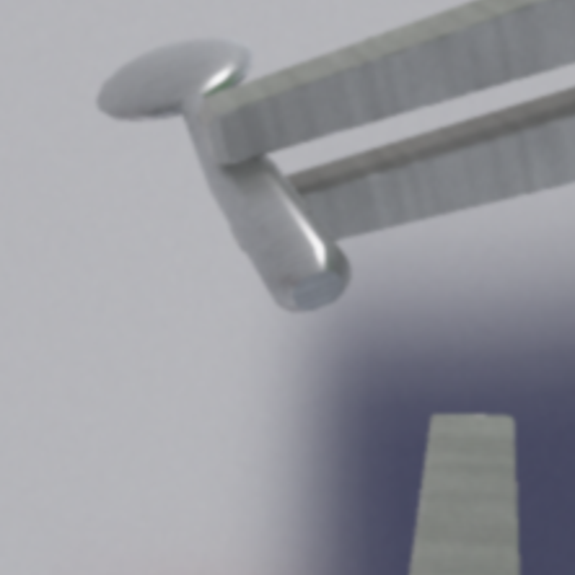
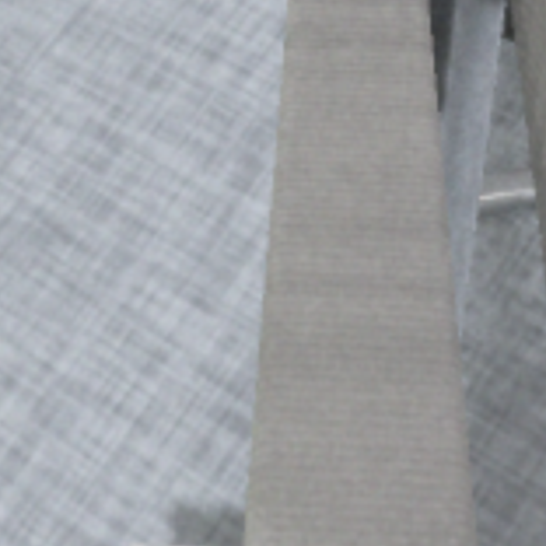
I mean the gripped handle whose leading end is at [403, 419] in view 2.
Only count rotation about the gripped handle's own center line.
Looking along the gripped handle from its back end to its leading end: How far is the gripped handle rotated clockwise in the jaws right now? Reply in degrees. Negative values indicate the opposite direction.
4
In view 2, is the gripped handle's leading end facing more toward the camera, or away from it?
away
